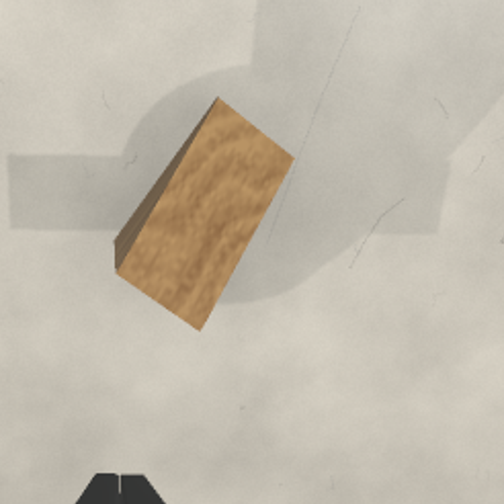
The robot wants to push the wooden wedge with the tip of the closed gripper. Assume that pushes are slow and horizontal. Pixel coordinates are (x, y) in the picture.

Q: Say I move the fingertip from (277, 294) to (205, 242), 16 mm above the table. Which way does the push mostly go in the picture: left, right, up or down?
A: left

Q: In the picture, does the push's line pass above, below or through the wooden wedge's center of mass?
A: Through it

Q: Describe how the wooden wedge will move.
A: It slides along with almost no turn.
